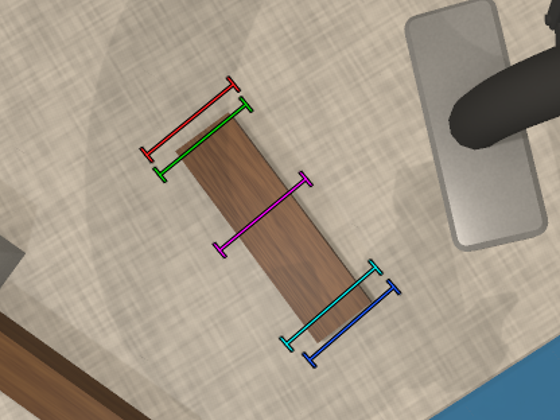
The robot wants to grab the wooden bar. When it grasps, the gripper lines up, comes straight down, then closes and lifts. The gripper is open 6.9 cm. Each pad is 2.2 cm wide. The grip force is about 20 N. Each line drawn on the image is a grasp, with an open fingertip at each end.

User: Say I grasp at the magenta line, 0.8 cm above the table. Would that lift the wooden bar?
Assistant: Yes.
